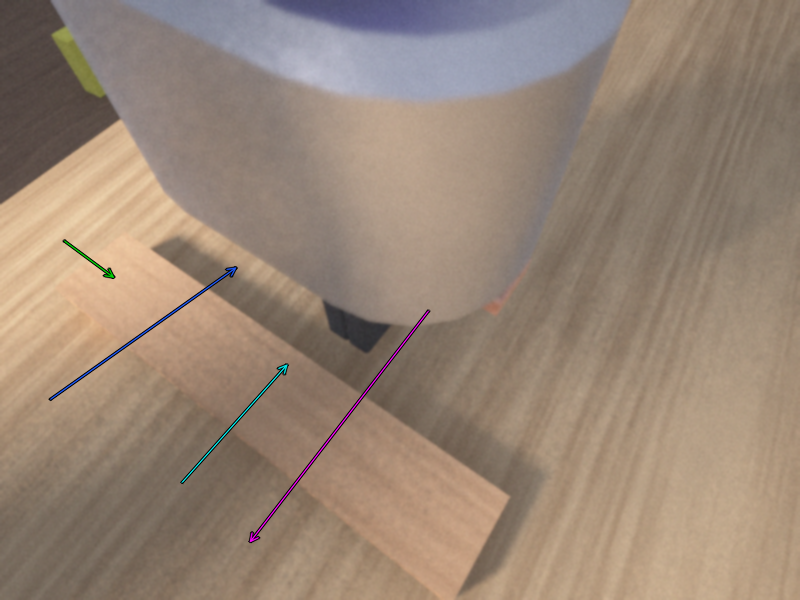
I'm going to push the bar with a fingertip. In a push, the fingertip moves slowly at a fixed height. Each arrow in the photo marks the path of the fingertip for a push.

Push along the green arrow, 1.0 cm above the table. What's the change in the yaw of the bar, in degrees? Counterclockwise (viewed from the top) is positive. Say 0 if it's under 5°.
0

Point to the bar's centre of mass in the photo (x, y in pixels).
[259, 386]
